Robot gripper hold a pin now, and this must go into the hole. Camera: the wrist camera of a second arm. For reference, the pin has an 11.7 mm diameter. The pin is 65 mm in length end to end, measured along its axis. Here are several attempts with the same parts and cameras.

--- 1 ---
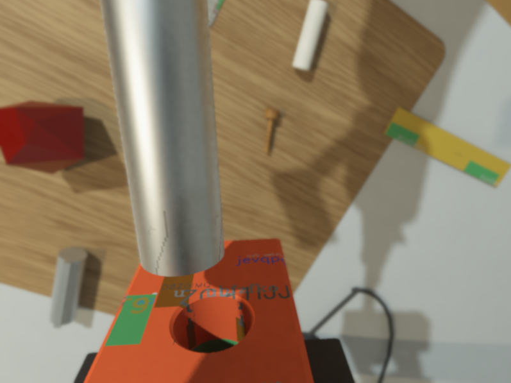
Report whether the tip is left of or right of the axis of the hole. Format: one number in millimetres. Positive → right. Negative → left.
-3

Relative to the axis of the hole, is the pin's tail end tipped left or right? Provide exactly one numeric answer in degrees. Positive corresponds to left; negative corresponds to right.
-0.6

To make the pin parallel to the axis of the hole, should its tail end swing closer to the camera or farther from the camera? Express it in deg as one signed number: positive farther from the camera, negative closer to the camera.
-3.9

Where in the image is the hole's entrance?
(212, 319)

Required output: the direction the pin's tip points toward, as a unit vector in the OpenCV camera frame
[0.03, 0.95, 0.31]

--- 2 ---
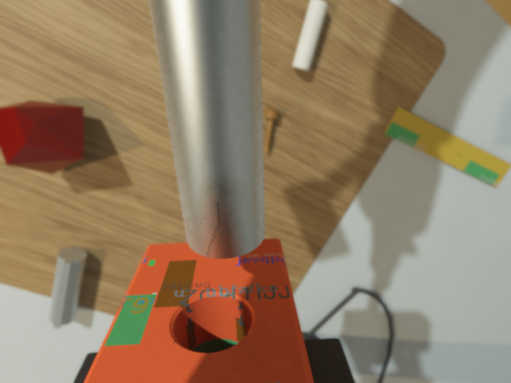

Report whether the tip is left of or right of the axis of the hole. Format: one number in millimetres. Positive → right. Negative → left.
3

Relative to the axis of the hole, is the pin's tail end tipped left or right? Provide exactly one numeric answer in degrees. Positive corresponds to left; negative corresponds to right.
1.1

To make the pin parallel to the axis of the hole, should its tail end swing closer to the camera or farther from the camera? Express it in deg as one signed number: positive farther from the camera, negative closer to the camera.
7.0

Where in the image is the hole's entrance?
(212, 319)

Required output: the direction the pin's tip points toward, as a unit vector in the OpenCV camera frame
[0.03, 0.87, 0.49]

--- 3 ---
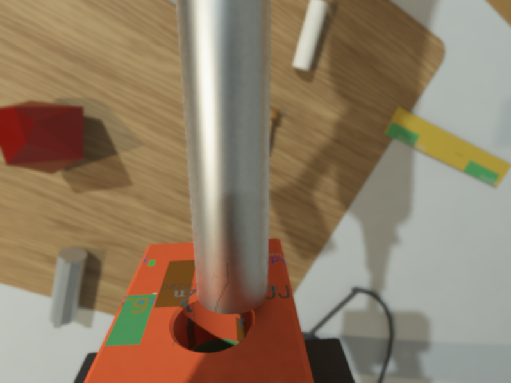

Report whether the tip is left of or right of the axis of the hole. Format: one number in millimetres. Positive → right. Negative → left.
4

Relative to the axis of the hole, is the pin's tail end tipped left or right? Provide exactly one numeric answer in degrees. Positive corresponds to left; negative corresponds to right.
-1.7

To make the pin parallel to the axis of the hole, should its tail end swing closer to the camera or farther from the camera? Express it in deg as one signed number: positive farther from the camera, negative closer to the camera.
-1.8

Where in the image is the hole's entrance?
(212, 319)

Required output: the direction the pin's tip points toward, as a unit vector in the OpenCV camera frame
[0.00, 0.94, 0.34]

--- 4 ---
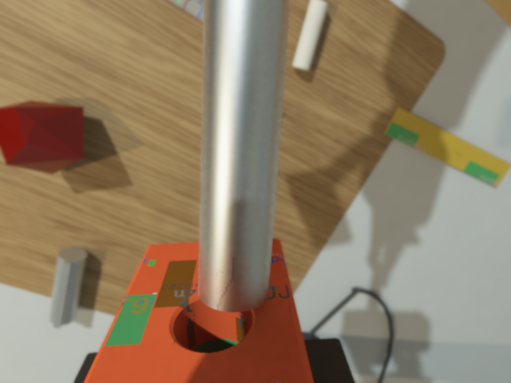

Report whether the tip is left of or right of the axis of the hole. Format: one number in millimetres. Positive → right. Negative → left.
4

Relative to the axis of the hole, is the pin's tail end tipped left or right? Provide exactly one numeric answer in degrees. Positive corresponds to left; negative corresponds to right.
-6.0

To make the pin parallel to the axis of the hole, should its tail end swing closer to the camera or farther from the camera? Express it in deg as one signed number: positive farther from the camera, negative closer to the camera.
-7.2

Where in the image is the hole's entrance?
(212, 319)

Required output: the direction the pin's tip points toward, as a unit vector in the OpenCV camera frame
[-0.06, 0.97, 0.24]
